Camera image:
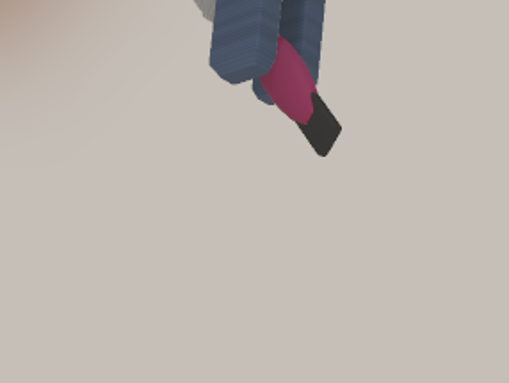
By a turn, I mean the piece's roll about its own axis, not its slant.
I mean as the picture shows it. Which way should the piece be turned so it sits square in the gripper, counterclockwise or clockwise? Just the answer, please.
clockwise
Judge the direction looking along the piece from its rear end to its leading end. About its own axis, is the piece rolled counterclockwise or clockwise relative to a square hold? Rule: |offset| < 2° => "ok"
clockwise
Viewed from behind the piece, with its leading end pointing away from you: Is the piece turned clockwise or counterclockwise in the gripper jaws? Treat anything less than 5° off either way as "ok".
clockwise
